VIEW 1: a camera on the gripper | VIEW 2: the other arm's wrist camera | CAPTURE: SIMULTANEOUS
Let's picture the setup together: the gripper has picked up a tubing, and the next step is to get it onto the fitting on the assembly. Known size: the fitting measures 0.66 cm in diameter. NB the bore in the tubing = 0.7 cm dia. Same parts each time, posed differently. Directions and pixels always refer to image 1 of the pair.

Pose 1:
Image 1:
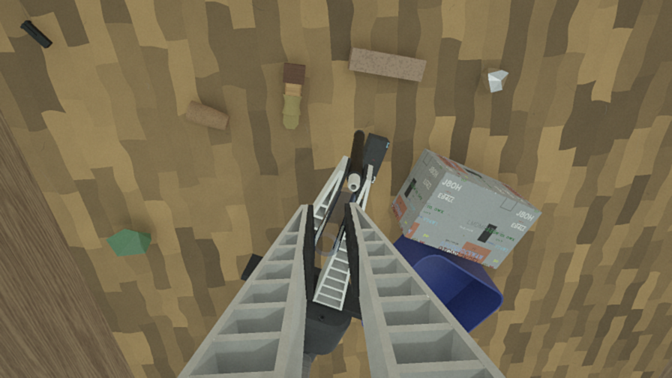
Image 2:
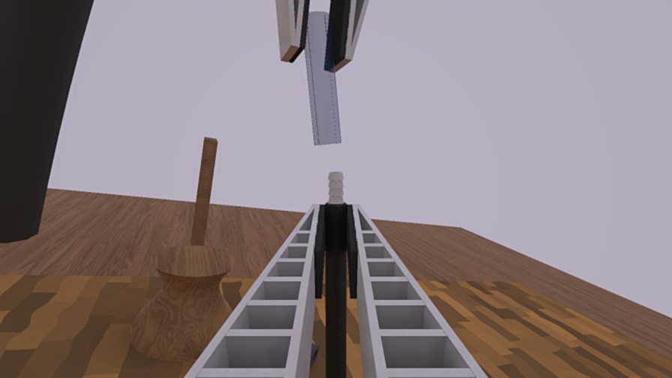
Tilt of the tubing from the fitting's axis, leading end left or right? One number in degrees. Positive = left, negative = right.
-5.3
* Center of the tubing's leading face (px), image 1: (345, 196)
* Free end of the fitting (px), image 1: (353, 187)
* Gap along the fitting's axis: 11.0 mm

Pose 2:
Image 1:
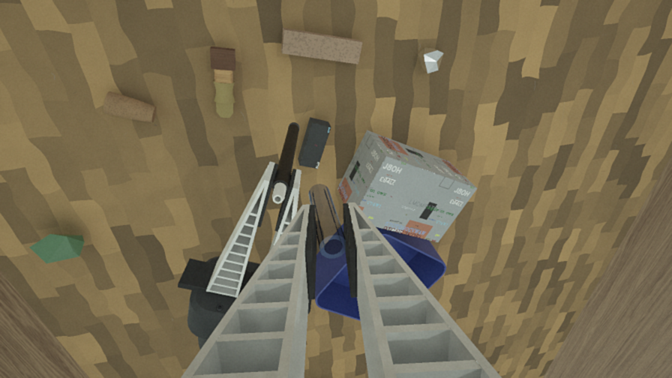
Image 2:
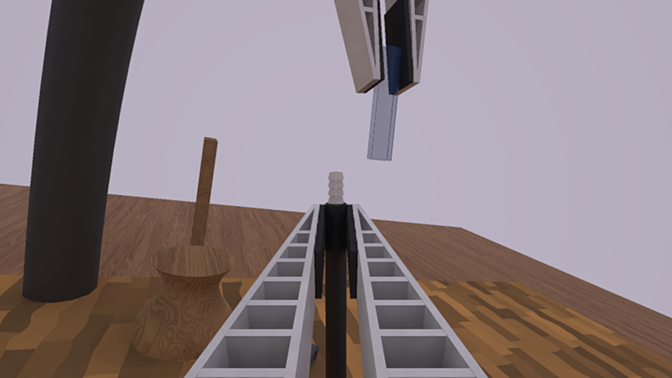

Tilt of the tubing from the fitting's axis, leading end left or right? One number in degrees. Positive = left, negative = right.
6.4
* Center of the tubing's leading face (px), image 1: (319, 193)
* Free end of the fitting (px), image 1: (277, 199)
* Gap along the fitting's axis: 4.4 mm
